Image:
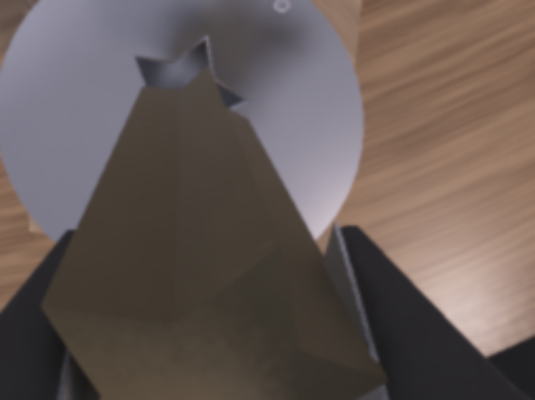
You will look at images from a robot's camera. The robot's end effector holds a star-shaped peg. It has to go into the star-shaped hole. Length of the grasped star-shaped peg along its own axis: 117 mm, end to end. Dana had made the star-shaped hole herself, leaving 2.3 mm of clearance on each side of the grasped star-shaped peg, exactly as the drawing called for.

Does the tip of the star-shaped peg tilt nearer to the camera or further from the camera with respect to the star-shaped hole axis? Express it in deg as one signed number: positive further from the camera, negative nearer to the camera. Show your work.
If it were straight, the star-shaped peg would be seen about 19° from end-on
It's seen about 13° from end-on
Its rear end leans 19 - 13 = 6° nearer to the camera, so its tip points further from the camera
So: 6

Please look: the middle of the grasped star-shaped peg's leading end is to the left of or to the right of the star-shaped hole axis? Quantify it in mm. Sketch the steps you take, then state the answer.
Tip at (190, 119), star-shaped hole at (182, 96)
Gap along the axis ≈ 27.1 mm
Pushed straight in, it lands at (196, 95)
Its miss has a component of 12.9 px to the right
Scale that way ≈ 2.82 px/mm
Offset = 12.9 / 2.82 = 4.6 mm
So: right, 4.6 mm

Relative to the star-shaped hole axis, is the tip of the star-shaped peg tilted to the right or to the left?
left

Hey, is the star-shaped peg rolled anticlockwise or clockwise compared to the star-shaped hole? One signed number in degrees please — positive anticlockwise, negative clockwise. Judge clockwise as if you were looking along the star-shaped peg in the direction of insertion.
3

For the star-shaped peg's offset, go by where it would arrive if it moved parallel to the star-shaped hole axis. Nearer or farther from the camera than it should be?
nearer

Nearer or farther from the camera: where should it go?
farther

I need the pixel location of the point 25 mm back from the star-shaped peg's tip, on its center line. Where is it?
(191, 141)

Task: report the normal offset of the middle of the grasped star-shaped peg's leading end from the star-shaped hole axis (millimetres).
5.0 mm
